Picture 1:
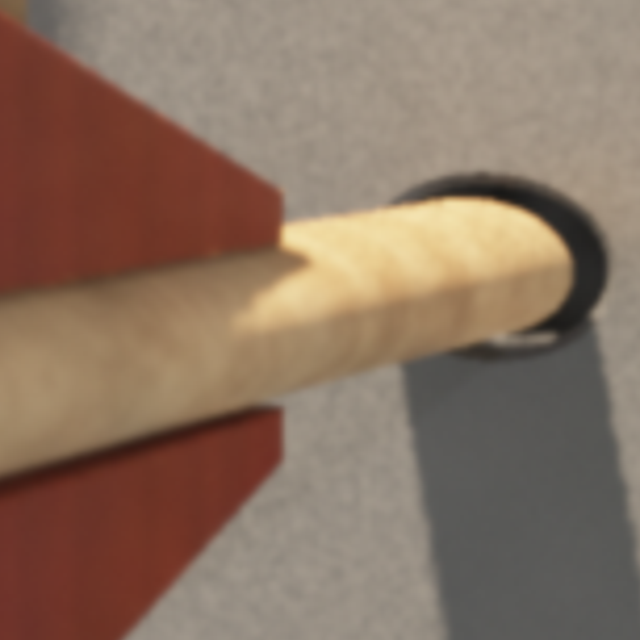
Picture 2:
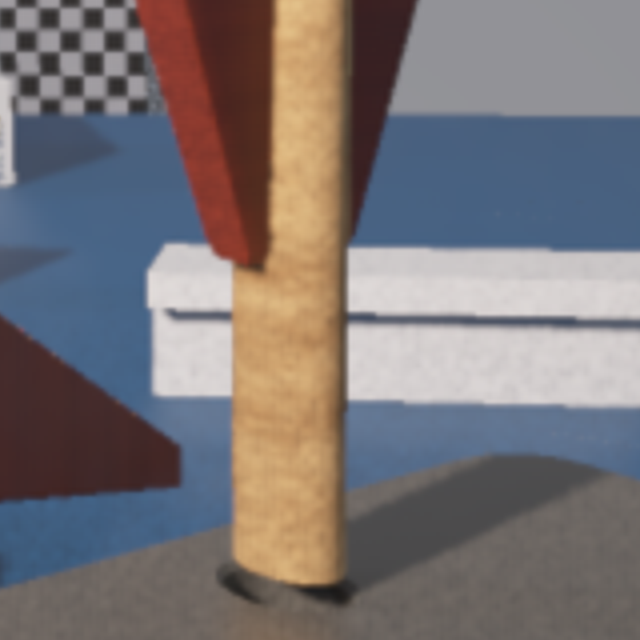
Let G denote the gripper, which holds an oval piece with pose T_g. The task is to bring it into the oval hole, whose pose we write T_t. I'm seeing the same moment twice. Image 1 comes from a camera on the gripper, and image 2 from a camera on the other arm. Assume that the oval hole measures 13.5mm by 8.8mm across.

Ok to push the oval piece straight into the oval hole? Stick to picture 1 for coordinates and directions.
Yes. It's lined up and straight, so push it straight in.
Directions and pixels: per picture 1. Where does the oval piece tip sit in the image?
(467, 268)
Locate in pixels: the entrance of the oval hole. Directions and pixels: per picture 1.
(486, 266)
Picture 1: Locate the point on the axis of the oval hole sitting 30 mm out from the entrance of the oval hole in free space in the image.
(215, 325)
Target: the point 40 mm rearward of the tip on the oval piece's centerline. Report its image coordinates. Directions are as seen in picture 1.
(63, 354)
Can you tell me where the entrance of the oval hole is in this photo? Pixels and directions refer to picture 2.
(287, 584)
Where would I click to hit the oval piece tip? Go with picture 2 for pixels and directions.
(288, 562)
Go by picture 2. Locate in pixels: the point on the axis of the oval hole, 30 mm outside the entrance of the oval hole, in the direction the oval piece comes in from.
(288, 238)
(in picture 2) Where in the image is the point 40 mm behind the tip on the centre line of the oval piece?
(290, 90)
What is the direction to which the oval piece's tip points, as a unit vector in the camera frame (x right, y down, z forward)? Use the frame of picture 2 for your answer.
[0.01, 0.96, 0.27]
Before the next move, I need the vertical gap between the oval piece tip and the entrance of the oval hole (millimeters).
2.0 mm
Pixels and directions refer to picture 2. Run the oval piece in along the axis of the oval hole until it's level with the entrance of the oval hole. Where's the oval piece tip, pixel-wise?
(288, 585)
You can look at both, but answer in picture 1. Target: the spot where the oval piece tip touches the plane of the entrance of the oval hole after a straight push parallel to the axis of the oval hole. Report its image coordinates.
(482, 265)
